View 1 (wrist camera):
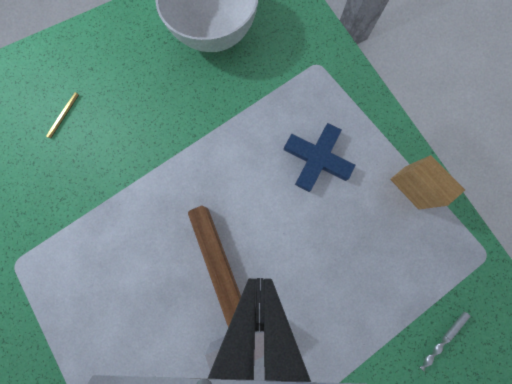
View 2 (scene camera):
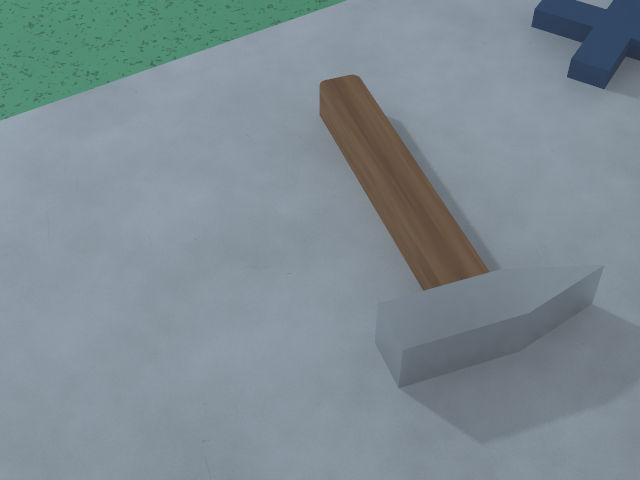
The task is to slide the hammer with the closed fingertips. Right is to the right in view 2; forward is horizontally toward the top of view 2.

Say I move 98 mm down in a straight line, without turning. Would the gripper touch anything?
No
